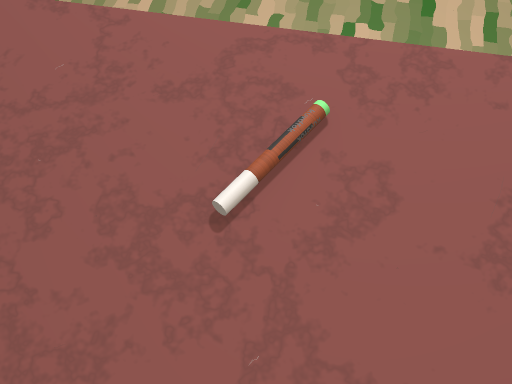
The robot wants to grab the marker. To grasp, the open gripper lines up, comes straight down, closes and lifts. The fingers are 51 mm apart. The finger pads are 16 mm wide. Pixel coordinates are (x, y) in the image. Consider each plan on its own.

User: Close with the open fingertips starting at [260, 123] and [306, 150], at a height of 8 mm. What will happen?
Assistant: It's held firmly, and lifts cleanly.

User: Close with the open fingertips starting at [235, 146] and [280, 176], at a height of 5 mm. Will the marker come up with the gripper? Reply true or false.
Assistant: true

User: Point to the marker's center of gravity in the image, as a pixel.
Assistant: [273, 155]
